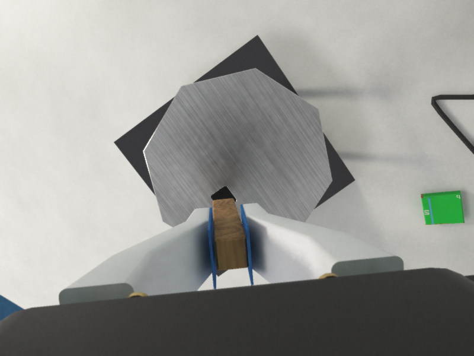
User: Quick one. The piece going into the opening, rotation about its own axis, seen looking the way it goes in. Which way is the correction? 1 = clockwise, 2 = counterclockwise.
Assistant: 2
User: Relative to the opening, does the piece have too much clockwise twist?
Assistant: Yes.
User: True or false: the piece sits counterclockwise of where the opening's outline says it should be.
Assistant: False.
